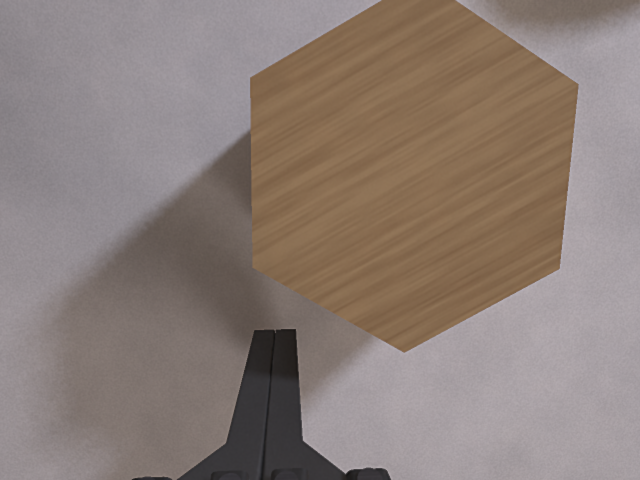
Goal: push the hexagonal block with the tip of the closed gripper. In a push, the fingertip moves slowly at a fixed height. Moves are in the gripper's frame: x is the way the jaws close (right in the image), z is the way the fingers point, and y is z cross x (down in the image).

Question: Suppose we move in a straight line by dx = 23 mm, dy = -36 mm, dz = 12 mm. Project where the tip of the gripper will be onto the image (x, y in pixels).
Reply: [353, 226]

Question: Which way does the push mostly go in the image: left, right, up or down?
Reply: up

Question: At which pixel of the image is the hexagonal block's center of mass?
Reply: [391, 178]

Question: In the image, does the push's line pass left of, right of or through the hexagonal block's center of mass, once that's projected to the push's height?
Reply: Through it

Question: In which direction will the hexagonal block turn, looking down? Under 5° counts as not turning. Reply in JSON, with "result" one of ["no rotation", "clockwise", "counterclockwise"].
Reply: {"result": "no rotation"}

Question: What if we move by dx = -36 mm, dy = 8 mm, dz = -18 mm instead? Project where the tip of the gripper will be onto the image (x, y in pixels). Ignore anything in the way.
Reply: [138, 433]

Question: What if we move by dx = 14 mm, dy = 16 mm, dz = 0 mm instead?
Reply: [323, 391]
